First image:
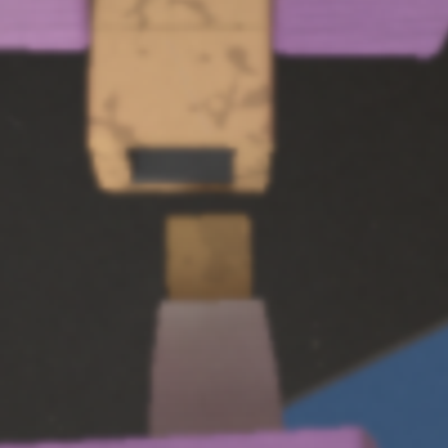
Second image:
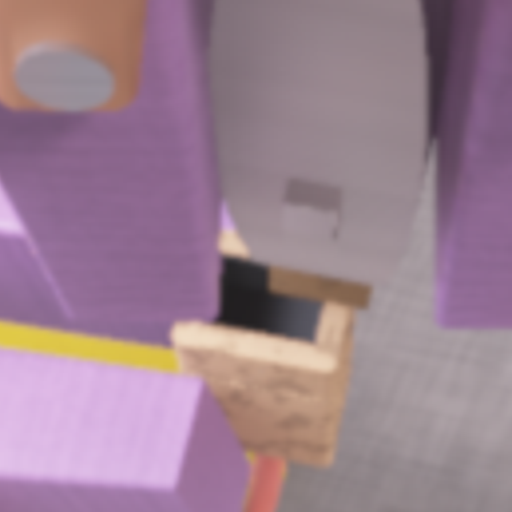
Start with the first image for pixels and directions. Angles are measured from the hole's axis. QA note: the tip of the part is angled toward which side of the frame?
Left

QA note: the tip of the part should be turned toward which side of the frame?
Right

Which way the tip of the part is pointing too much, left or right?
It points too much to the left.

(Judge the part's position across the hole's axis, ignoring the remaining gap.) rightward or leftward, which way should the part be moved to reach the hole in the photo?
leftward

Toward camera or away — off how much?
4.5 mm away from the camera.
